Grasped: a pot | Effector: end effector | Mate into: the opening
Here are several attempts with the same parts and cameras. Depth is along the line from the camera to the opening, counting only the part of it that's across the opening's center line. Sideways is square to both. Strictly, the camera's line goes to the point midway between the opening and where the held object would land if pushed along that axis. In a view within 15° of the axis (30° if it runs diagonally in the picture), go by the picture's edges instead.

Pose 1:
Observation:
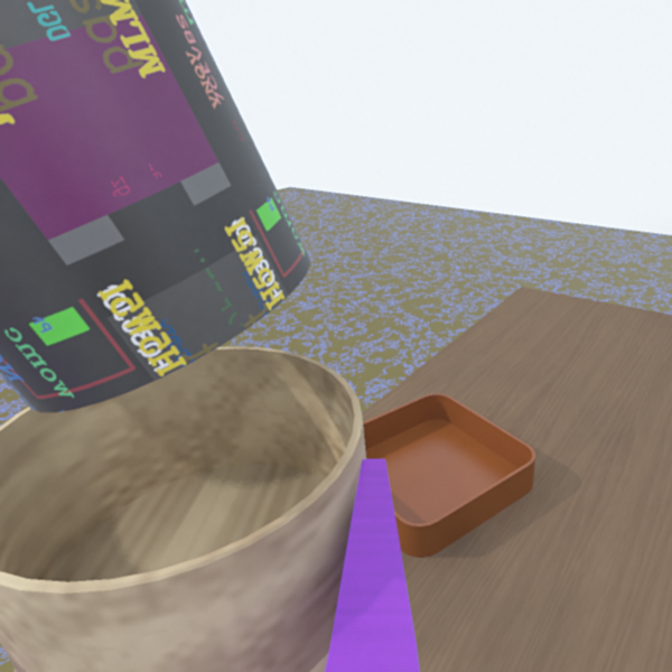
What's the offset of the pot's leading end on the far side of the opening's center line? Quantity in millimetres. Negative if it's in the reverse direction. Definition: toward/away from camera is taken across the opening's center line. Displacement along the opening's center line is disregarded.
9.4
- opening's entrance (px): [174, 433]
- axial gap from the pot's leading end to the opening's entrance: 18.5 mm

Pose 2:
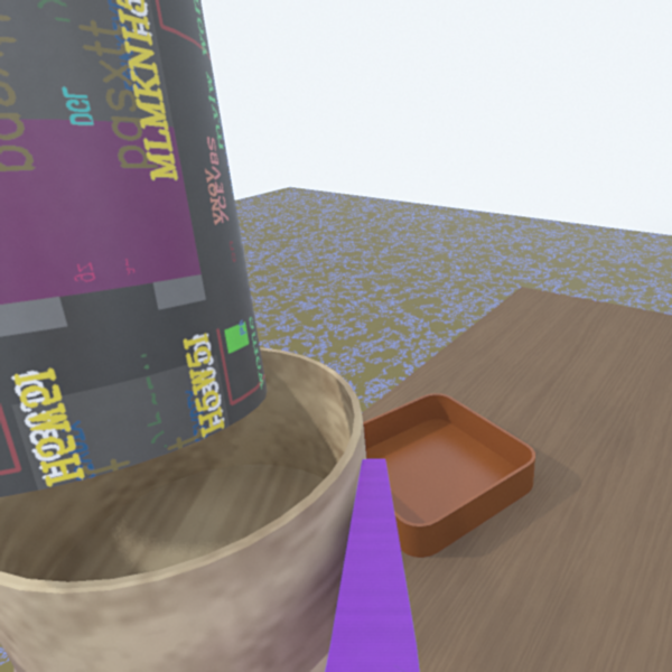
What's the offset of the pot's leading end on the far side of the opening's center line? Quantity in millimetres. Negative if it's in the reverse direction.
-2.2
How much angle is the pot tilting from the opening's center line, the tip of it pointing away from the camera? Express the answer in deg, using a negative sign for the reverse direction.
-16
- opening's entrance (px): [174, 433]
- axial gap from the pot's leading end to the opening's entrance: 7.8 mm

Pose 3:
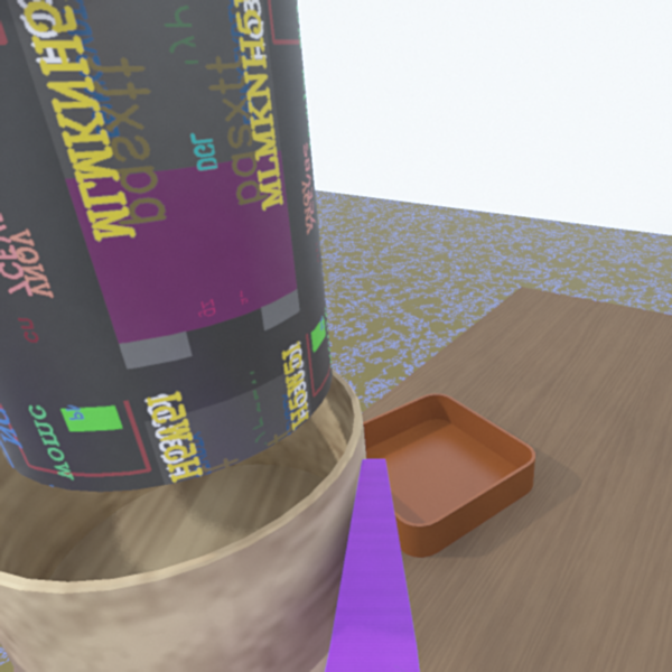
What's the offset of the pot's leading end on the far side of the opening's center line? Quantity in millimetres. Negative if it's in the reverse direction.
0.5
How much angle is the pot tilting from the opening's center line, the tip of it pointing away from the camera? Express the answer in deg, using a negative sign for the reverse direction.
0
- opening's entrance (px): [174, 433]
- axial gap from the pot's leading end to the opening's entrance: 8.5 mm

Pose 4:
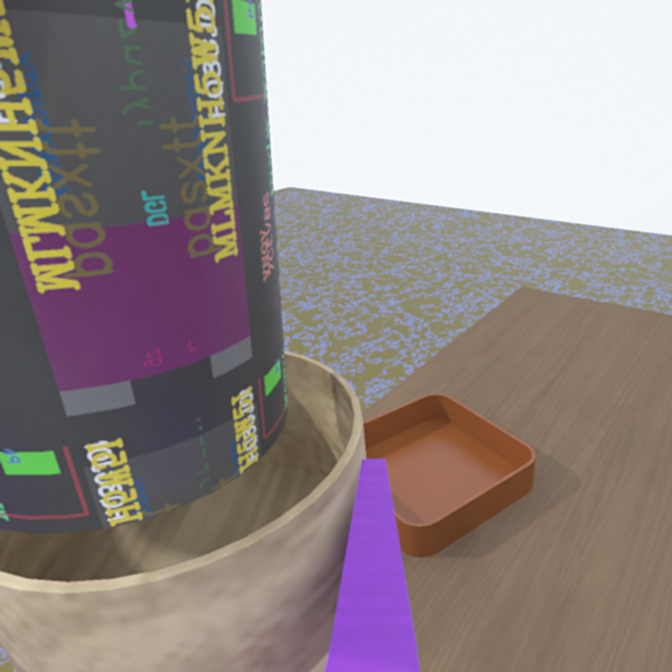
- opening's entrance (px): [174, 433]
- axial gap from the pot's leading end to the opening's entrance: 3.5 mm

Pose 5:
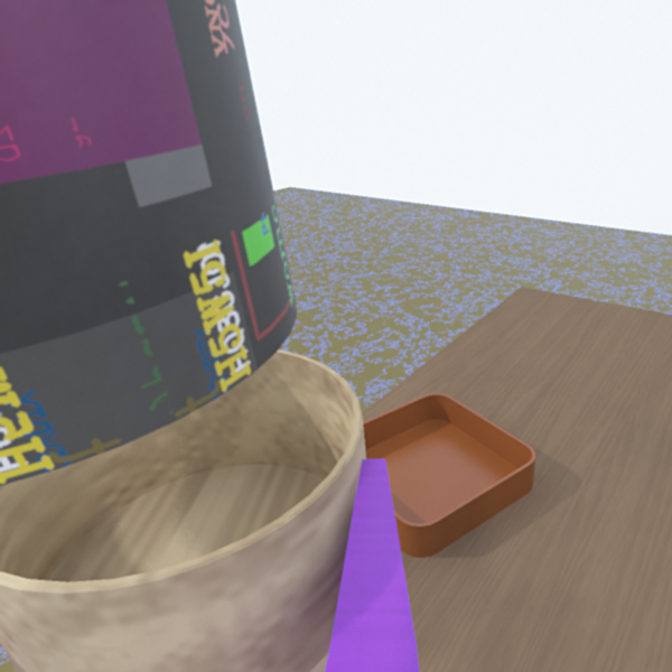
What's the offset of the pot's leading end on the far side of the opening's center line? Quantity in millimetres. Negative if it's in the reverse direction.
-23.6
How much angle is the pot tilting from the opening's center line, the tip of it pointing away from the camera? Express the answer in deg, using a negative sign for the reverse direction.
-3
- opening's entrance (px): [174, 433]
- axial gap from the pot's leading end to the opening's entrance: 31.2 mm

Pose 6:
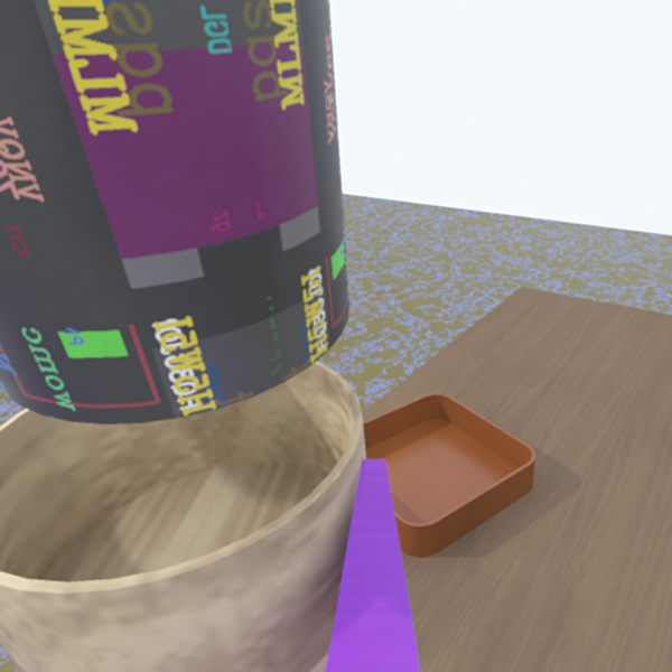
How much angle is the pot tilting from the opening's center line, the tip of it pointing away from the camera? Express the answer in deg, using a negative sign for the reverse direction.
6
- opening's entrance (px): [174, 433]
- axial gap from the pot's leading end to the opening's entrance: 23.3 mm

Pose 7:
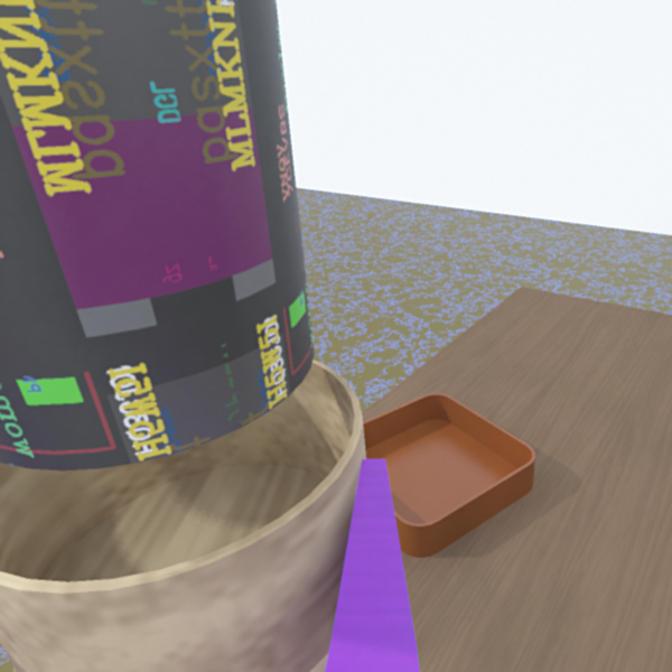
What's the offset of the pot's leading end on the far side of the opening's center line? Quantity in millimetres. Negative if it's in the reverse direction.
0.0
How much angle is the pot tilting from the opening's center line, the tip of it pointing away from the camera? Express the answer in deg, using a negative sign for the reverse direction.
0
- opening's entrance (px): [174, 433]
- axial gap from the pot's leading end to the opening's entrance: 14.0 mm
